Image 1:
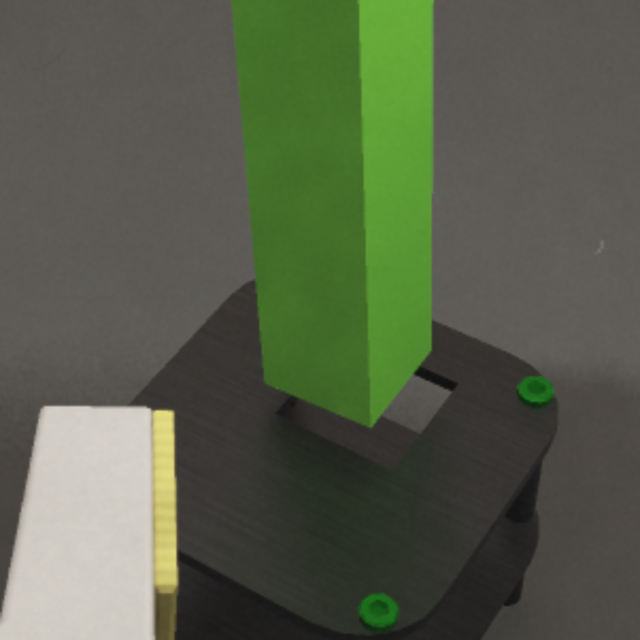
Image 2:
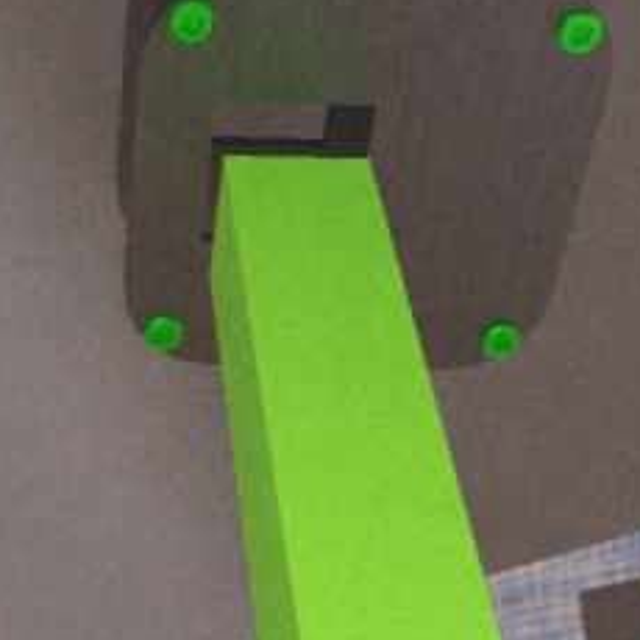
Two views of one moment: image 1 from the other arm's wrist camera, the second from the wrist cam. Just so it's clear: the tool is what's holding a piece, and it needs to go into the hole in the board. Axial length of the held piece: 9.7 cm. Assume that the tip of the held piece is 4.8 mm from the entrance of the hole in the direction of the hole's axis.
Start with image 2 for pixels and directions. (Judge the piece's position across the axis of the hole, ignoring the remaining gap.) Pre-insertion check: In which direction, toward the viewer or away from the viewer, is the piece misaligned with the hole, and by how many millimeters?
Away from the viewer, 3 mm
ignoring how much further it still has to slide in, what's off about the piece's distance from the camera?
it's too far
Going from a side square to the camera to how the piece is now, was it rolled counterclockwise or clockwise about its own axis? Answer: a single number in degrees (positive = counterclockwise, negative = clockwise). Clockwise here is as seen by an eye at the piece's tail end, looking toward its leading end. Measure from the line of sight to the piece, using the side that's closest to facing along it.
-17
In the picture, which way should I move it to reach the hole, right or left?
right
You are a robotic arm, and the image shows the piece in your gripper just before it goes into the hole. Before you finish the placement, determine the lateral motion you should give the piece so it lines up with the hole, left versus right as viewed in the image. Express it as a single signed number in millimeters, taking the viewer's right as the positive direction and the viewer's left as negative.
+1 mm
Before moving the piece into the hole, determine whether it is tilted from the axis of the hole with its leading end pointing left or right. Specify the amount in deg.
right, 1°
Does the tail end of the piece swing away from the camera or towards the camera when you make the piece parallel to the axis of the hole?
towards
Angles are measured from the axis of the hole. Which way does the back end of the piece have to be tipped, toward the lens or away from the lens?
Toward the lens
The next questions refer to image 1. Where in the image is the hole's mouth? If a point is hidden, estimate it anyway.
[367, 398]
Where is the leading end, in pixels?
[348, 366]
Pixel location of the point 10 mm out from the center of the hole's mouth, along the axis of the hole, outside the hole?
[369, 350]
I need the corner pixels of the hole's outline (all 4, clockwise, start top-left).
[343, 332], [458, 383], [392, 470], [274, 413]
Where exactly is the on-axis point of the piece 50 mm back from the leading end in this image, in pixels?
[336, 83]
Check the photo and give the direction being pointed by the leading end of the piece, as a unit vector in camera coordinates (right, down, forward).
[0.10, 0.75, 0.65]
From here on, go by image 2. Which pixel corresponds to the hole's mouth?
[286, 176]
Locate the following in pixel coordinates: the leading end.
[287, 219]
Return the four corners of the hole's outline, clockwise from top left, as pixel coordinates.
[216, 101], [376, 105], [351, 245], [201, 242]
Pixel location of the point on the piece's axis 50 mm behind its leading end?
[342, 497]
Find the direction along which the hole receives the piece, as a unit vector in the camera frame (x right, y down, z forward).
[-0.01, -0.66, 0.75]
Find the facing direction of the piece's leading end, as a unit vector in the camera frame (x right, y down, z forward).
[-0.01, -0.71, 0.71]
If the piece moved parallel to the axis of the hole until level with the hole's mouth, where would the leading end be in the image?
[282, 200]
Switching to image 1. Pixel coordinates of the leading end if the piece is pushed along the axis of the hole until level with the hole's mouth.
[347, 389]
